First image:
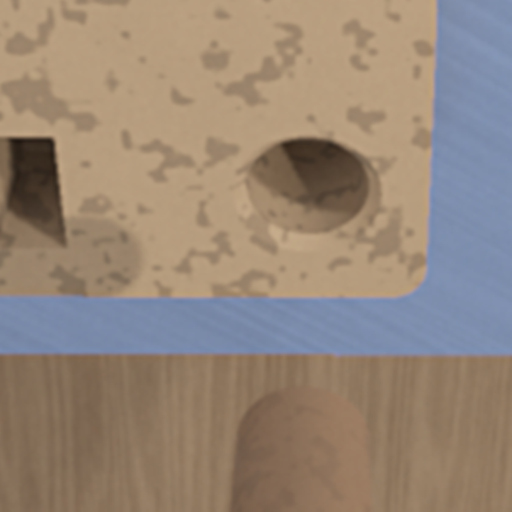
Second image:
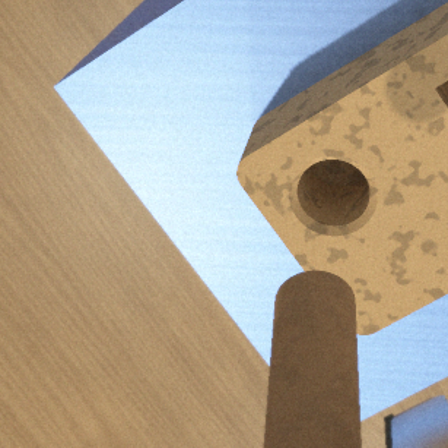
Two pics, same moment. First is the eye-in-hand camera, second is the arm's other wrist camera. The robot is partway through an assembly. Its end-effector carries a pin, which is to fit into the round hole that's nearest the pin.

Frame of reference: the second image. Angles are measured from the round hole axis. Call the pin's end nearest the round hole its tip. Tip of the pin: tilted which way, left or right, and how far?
5° to the left
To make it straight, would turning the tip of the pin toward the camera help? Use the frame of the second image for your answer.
No
